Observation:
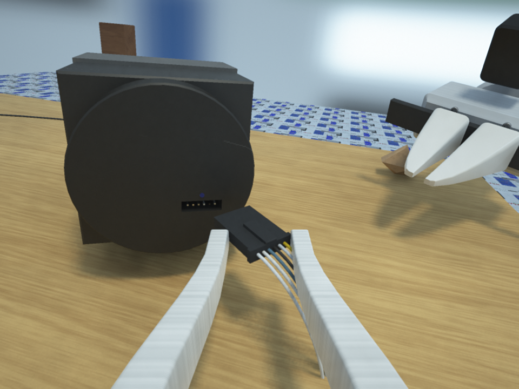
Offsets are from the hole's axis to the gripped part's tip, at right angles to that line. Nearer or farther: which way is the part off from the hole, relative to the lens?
Farther

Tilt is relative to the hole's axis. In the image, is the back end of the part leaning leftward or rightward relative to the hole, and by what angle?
Rightward, 18°

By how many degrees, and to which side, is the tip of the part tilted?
18° to the left

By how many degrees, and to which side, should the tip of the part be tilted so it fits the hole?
18° to the right

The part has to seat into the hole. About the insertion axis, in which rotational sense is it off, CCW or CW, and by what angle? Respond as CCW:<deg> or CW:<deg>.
CCW:5

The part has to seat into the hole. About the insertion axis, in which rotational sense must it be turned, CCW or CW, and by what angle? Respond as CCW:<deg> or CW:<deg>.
CW:5

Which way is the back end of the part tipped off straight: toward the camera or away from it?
The back end is tipped away from the camera.

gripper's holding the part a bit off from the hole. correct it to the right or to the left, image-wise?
to the left

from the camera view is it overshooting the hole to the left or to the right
to the right

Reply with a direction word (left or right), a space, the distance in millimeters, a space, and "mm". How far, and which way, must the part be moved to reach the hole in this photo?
left 11.0 mm
